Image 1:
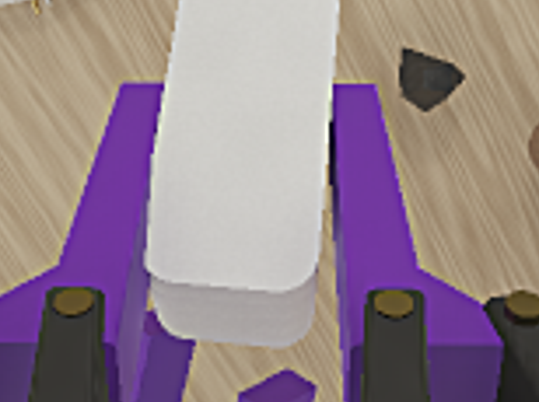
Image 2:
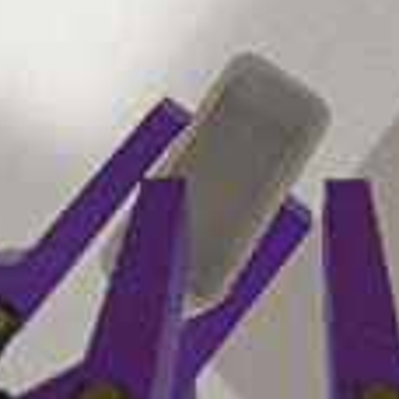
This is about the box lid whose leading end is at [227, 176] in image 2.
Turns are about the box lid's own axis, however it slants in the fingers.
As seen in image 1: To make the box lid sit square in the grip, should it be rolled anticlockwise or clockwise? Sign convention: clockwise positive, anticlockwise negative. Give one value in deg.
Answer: -5
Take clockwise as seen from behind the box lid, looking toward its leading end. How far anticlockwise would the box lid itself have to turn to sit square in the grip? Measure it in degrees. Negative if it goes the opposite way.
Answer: 5
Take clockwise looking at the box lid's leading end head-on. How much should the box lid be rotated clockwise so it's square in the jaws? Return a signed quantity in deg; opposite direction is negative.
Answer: 5
